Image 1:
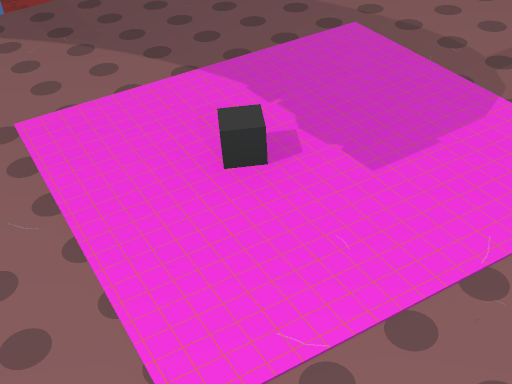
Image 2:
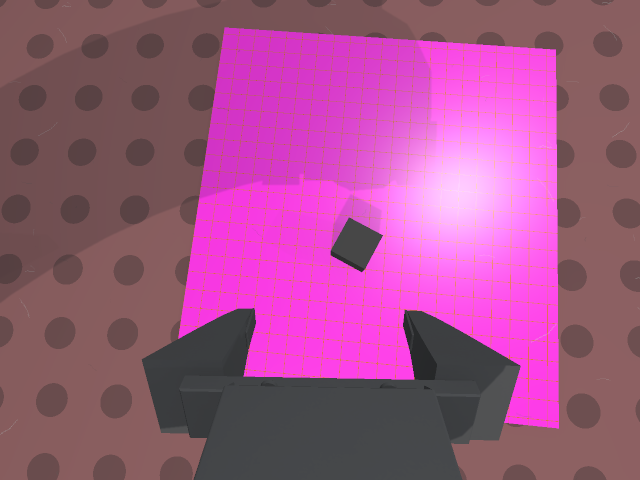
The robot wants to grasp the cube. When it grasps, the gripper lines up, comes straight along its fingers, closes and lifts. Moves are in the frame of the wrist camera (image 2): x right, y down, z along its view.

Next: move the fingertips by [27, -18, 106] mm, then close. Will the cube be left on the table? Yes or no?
Yes

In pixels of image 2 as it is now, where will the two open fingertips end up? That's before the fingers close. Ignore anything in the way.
[320, 259] and [409, 259]

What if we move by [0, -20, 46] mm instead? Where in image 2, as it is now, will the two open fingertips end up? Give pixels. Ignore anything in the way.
[269, 261] and [384, 262]
